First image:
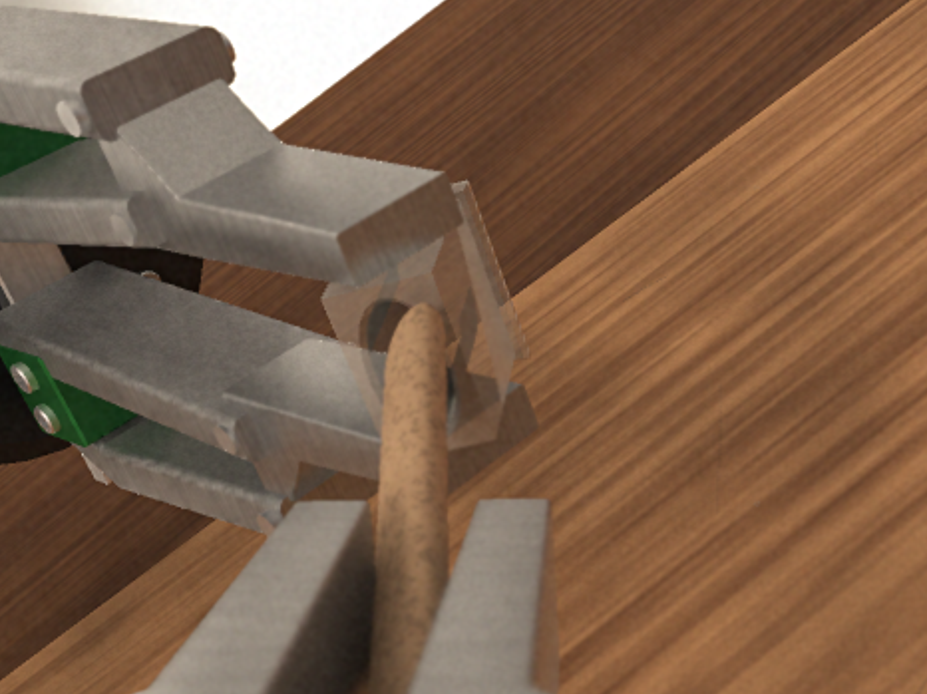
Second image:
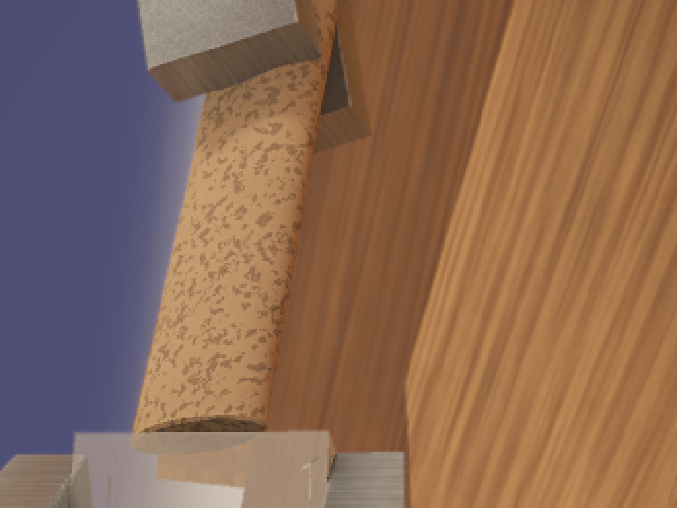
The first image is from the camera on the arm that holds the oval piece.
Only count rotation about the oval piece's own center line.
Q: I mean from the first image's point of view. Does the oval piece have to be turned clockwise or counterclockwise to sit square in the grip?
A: Counterclockwise

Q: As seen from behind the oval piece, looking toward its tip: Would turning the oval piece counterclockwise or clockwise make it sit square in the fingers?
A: Counterclockwise

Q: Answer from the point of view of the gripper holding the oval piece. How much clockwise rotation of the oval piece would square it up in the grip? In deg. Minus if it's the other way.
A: -15

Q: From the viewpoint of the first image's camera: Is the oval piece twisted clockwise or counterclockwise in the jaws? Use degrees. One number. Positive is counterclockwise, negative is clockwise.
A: -15
